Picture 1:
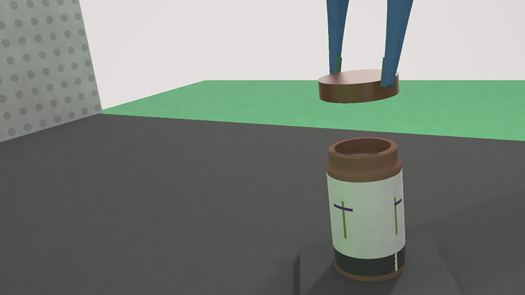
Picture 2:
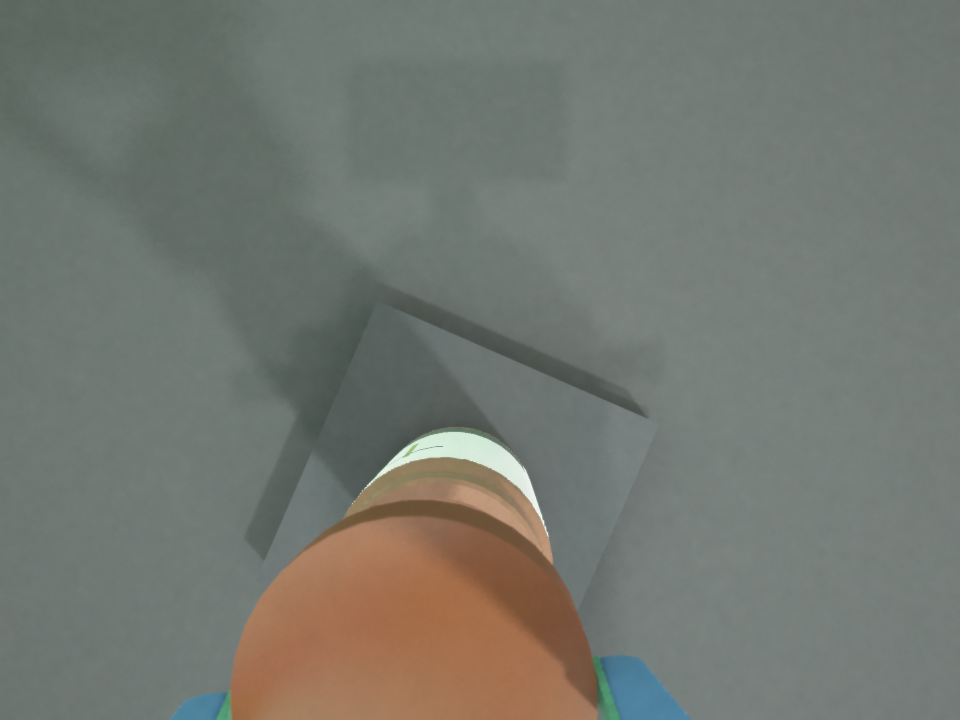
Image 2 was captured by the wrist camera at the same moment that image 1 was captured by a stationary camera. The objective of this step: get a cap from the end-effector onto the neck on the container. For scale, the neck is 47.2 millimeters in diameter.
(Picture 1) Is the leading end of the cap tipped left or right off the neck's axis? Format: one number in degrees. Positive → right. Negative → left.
0
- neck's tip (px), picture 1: (362, 146)
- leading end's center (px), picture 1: (358, 94)
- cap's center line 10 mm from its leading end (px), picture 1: (357, 79)
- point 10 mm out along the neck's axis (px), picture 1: (361, 132)
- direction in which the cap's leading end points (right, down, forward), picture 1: [0.12, 0.95, 0.28]
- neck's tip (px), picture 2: (437, 589)
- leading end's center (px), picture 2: (421, 663)
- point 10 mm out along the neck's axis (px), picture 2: (433, 605)
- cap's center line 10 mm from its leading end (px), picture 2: (414, 692)
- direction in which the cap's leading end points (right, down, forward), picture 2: [0.02, 0.00, 1.00]
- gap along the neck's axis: 37 mm
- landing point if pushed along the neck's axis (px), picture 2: (438, 589)
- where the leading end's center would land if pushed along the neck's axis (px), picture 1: (362, 146)
